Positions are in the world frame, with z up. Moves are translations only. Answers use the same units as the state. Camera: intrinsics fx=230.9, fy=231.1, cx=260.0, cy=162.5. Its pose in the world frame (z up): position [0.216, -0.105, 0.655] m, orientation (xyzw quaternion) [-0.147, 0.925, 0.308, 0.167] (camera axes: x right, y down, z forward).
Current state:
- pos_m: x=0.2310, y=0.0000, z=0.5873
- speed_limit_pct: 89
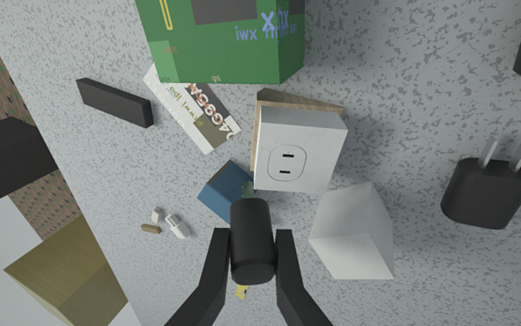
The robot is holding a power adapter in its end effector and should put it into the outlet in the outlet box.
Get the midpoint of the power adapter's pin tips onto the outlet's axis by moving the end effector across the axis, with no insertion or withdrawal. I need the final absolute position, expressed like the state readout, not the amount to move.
x=0.2112, y=-0.0171, z=0.5780
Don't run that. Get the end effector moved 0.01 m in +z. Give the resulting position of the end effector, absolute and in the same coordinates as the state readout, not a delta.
x=0.2310, y=0.0000, z=0.5973
